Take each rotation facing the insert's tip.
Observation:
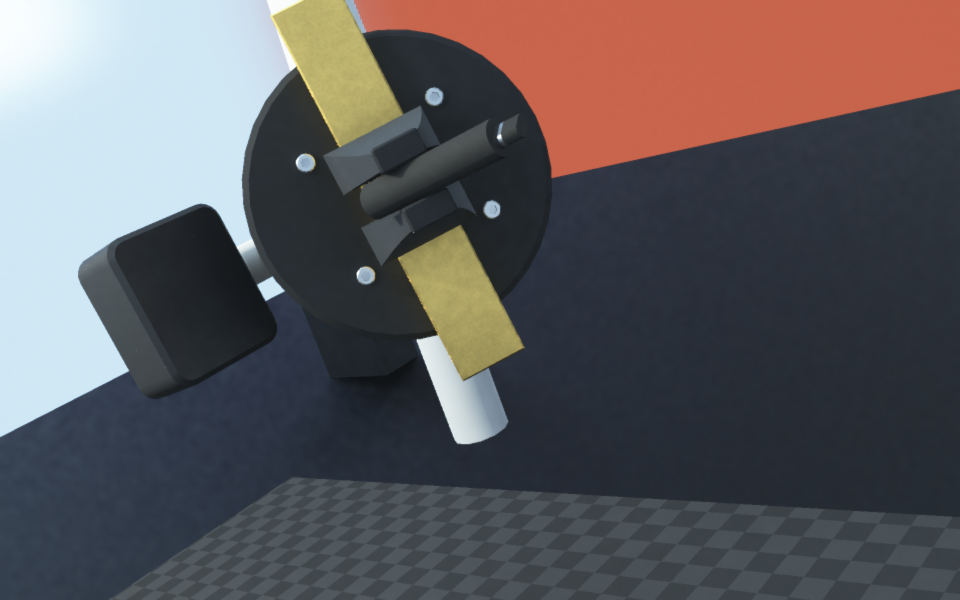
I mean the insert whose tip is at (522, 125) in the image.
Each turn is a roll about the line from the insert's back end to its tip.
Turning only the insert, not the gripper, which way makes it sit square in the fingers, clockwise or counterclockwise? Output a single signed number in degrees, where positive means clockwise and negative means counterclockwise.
32
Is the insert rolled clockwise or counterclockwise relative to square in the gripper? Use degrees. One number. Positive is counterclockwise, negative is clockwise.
32
